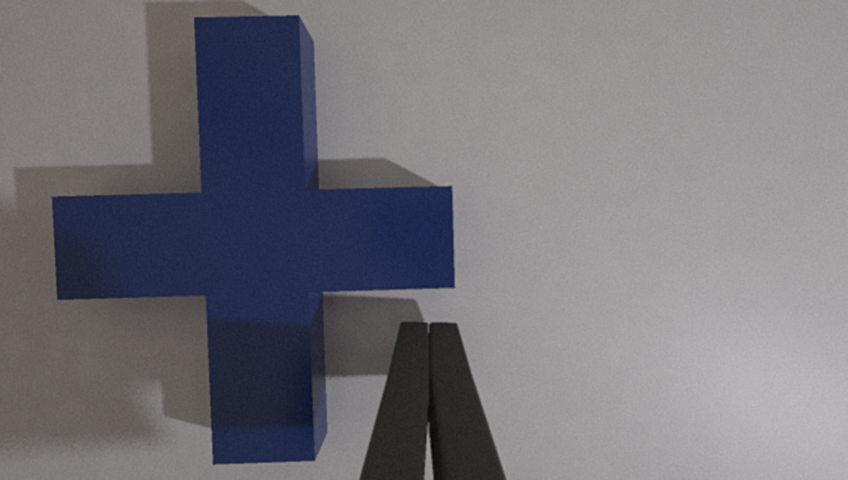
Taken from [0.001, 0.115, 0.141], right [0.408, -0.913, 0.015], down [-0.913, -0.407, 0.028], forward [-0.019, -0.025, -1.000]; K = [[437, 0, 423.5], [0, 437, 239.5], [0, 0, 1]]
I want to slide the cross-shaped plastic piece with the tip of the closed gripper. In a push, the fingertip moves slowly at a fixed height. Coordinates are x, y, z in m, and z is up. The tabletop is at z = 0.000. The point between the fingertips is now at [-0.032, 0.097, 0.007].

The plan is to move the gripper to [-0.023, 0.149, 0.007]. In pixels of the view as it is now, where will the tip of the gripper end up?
[286, 254]

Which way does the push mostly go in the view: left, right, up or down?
left

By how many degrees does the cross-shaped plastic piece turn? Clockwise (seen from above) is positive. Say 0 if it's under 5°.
0

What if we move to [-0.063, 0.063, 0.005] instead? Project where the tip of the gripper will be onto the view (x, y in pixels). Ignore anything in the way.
[485, 479]
